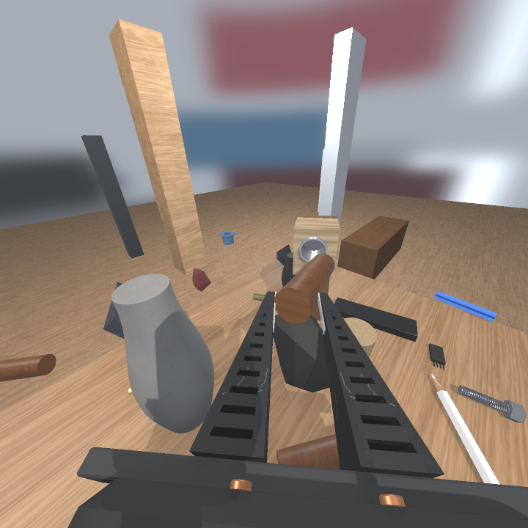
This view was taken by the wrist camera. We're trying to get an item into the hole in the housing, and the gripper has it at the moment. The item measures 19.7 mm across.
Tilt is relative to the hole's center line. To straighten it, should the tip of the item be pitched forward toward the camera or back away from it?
The tip should be pitched forward toward the camera.
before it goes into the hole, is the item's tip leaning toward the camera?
no
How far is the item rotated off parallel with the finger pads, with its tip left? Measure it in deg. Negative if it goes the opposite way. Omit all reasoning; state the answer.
-21
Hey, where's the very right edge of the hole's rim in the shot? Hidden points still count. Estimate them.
x=326, y=251
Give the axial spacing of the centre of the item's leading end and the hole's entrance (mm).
14.0 mm
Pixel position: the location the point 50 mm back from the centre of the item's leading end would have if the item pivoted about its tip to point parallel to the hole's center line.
x=323, y=303
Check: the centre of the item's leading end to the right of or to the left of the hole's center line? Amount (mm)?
Right, 8.5 mm
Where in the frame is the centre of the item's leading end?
x=322, y=264
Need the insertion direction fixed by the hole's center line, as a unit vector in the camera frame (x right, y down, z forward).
[0.23, -0.47, 0.86]
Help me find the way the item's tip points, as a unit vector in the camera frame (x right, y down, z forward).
[0.43, -0.24, 0.87]
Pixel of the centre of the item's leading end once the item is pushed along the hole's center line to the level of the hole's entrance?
x=322, y=257
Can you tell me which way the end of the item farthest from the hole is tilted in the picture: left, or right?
Left
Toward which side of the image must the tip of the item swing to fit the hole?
Left
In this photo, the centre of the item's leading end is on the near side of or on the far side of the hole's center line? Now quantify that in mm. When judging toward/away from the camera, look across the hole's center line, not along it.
Far side, 6.0 mm
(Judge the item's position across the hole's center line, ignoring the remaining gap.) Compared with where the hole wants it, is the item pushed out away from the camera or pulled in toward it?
Pushed out
